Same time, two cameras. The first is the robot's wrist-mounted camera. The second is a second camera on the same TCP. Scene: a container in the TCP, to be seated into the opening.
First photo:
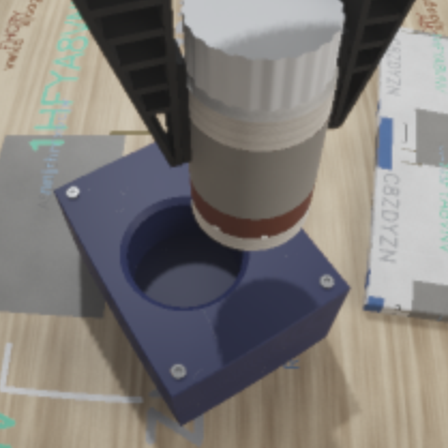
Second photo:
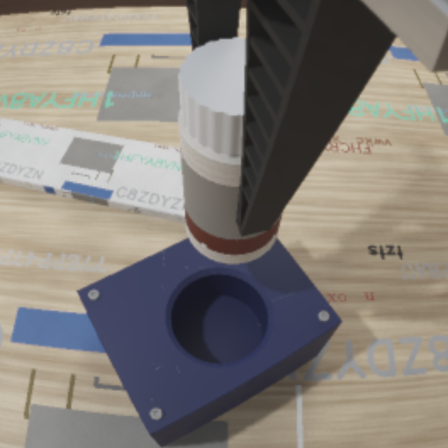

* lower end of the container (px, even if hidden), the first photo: (250, 202)
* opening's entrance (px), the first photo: (184, 250)
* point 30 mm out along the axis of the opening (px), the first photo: (178, 196)
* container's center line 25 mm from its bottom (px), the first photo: (254, 141)
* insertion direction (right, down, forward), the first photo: [0.00, 0.61, 0.79]
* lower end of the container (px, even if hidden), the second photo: (232, 226)
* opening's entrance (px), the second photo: (219, 315)
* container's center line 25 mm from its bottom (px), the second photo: (235, 178)
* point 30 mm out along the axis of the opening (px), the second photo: (222, 278)
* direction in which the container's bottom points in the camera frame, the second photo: [0.01, 0.60, 0.80]
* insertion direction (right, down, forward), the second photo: [0.00, 0.61, 0.79]
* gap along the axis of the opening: 31.4 mm
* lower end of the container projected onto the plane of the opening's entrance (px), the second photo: (227, 270)
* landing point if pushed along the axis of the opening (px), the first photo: (245, 258)
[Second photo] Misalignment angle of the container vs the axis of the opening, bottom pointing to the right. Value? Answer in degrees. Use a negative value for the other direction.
0
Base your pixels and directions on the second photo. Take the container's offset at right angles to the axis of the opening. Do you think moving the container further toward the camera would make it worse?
No
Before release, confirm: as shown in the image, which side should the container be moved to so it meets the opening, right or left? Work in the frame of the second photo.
Left
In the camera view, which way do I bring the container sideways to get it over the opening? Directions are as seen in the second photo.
To the left
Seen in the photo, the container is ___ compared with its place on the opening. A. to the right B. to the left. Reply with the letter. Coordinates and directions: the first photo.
A
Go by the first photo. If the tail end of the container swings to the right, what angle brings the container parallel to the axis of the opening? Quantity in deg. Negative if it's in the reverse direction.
+1
